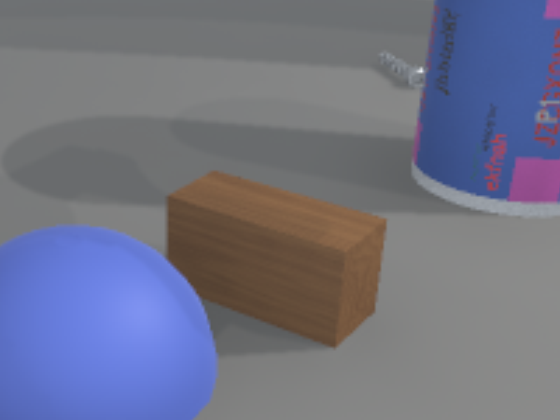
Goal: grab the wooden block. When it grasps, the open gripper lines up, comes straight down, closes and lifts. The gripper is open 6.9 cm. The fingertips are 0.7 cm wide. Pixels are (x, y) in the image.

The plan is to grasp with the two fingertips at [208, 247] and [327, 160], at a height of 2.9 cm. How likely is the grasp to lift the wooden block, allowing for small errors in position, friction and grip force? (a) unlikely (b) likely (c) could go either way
c
